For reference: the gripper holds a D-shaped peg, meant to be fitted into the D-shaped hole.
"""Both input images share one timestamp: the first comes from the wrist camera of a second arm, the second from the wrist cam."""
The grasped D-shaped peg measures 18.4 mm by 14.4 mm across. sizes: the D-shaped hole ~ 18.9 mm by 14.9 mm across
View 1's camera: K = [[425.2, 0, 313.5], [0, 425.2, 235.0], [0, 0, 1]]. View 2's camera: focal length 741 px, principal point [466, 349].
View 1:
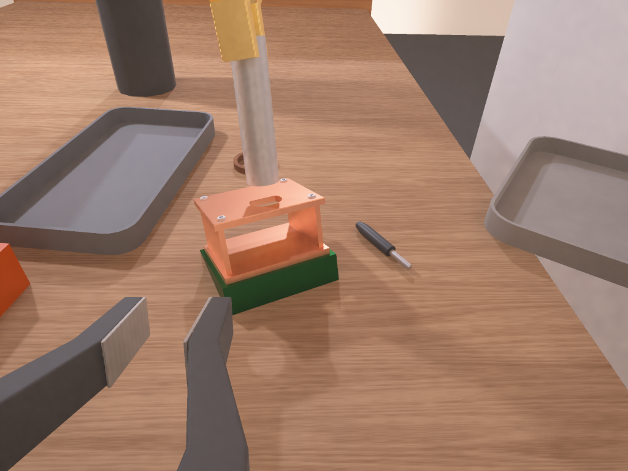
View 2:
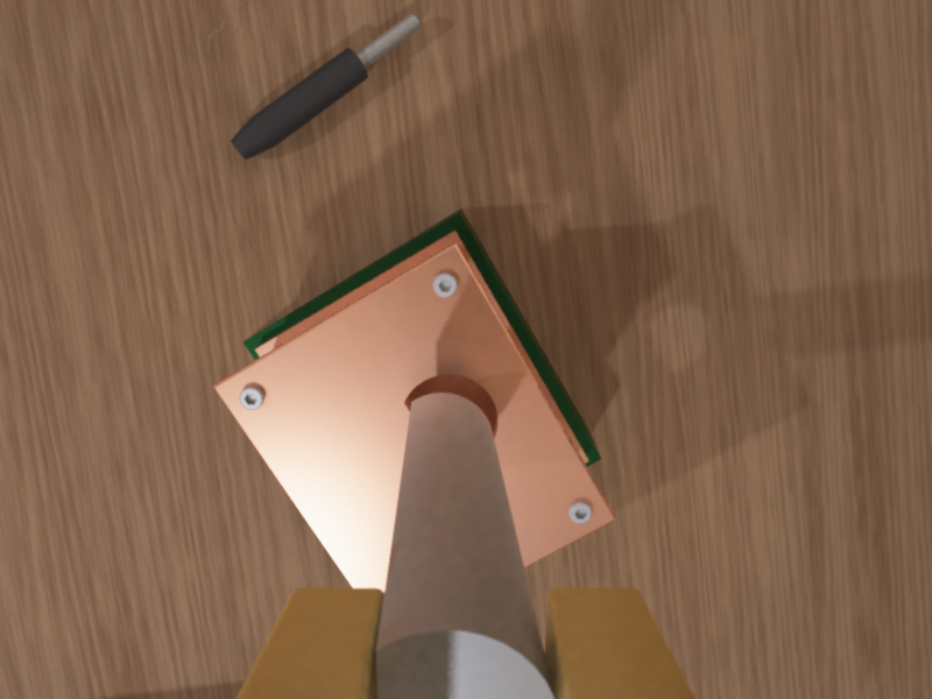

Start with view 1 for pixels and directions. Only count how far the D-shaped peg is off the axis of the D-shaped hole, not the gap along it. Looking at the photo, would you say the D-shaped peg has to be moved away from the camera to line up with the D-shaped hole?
No

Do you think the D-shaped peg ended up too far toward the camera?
No

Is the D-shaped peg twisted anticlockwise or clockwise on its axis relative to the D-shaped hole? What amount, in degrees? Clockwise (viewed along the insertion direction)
Clockwise, 30°

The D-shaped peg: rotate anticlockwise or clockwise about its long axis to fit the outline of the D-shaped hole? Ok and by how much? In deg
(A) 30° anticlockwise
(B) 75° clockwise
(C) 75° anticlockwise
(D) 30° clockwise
A

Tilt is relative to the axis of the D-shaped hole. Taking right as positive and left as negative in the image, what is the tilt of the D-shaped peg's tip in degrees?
-2°

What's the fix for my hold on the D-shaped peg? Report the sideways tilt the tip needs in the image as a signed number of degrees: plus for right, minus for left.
2°

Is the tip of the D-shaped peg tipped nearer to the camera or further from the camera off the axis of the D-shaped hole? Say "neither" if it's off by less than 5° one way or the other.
neither

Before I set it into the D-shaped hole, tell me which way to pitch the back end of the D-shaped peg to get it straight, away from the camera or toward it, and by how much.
Away from the camera by 2°
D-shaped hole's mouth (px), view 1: [265, 200]
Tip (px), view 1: [263, 181]
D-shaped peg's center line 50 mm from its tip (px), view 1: [252, 88]
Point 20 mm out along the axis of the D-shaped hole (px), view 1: [260, 166]
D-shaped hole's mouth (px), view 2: [449, 421]
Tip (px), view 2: [441, 443]
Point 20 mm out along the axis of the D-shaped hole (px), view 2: [448, 460]
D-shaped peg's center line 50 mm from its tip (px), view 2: [443, 584]
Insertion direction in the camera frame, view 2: [-0.02, -0.23, 0.97]
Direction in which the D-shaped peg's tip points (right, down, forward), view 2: [-0.04, -0.19, 0.98]
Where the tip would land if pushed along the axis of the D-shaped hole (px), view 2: [442, 422]
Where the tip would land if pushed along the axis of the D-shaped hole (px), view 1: [265, 199]
